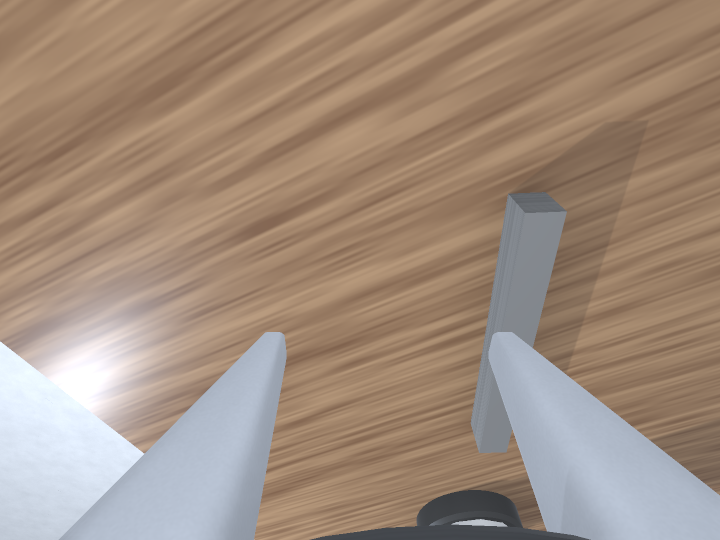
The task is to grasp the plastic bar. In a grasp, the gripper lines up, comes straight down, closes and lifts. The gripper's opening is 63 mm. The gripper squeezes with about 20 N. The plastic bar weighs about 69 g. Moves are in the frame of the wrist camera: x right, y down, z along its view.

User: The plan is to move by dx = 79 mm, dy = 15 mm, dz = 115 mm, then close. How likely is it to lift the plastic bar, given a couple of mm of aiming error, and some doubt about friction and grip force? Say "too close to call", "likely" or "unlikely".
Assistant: likely
